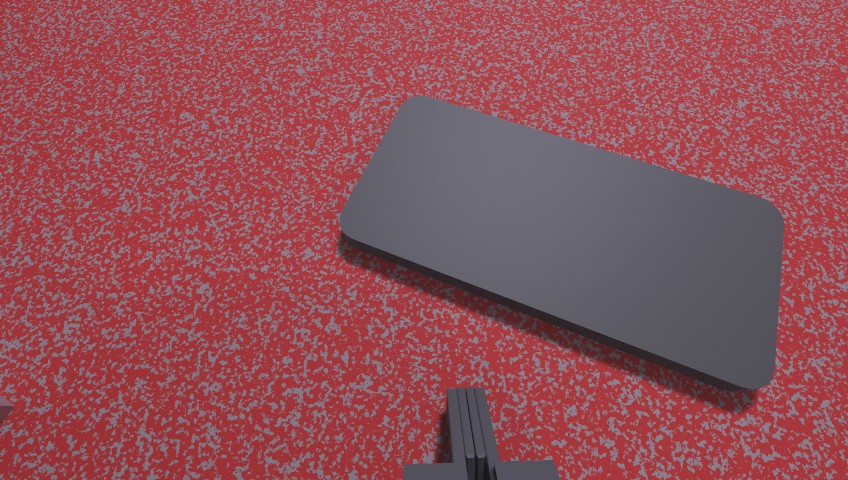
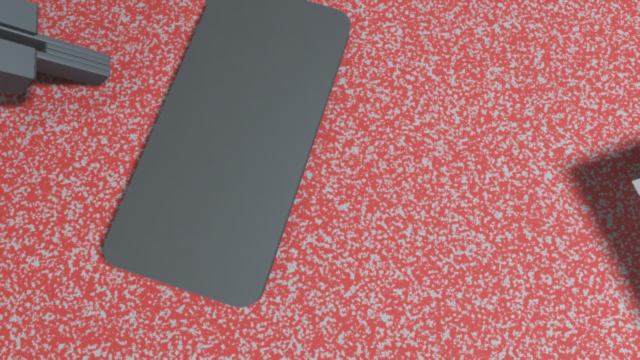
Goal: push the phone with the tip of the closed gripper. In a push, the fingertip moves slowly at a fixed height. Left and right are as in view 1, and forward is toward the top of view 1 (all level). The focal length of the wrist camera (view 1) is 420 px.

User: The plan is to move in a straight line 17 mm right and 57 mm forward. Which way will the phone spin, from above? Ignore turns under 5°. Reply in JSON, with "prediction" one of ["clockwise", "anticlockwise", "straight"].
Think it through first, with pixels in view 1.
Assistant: The push goes from [465, 403] to [506, 230].
In view 1, it goes mostly up.
The center of mass is at [555, 223].
The push's line passes left of the center of mass.
Pushing up, left of the center of mass, turns it clockwise.
Answer: {"prediction": "clockwise"}

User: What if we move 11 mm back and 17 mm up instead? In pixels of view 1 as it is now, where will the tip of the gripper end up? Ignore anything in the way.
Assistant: [471, 446]
